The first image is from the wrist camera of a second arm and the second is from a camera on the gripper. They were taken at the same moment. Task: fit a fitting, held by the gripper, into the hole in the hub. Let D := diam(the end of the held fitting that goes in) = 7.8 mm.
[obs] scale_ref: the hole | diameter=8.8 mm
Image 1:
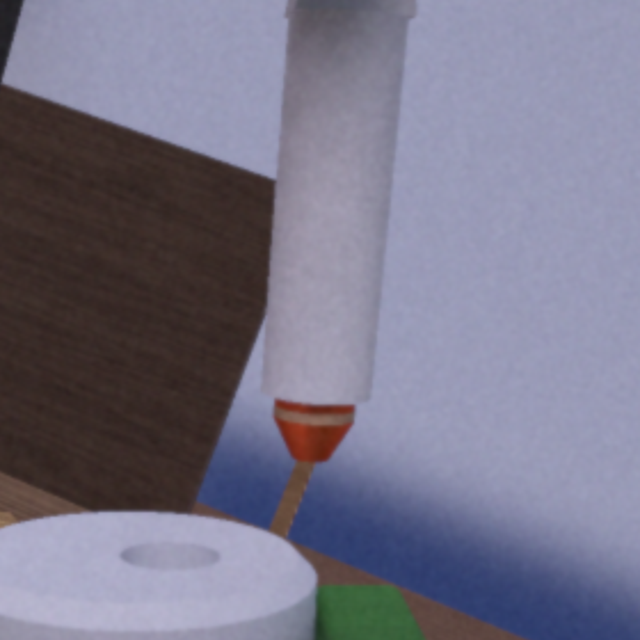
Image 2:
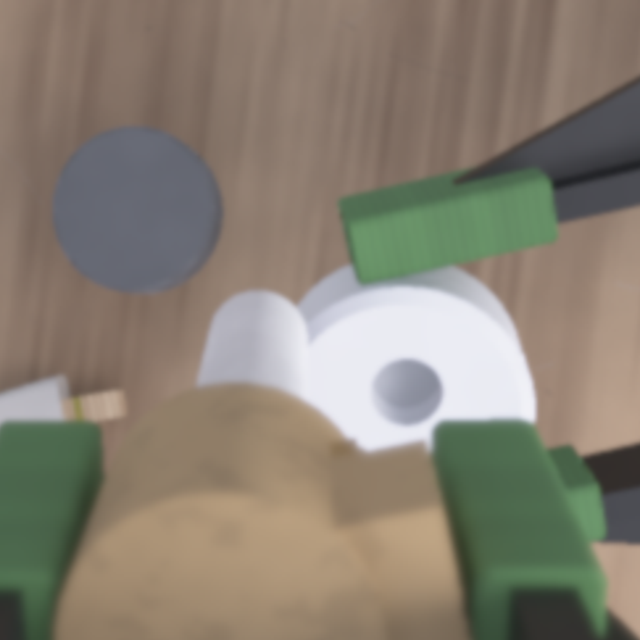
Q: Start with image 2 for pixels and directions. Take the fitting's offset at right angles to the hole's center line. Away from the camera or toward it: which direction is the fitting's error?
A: Toward the camera.

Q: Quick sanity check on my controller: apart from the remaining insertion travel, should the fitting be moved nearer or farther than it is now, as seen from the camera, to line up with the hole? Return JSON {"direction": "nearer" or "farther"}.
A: {"direction": "farther"}

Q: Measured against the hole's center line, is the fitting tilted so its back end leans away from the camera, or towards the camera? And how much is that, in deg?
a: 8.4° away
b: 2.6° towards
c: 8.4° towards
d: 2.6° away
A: b

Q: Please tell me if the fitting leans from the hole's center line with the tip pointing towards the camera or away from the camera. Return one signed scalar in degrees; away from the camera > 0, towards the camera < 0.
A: +2.6

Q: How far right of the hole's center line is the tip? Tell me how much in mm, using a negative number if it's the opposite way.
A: -17.5

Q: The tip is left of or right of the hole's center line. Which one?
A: Left
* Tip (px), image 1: (310, 457)
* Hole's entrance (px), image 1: (170, 555)
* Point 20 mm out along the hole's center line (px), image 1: (174, 321)
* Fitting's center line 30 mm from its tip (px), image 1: (338, 135)
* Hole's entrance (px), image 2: (406, 392)
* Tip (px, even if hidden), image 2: (260, 321)
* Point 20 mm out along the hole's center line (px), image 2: (411, 461)
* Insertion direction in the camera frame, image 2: [0.05, -0.34, 0.94]
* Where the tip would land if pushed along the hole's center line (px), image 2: (263, 305)
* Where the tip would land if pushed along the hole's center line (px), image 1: (307, 516)
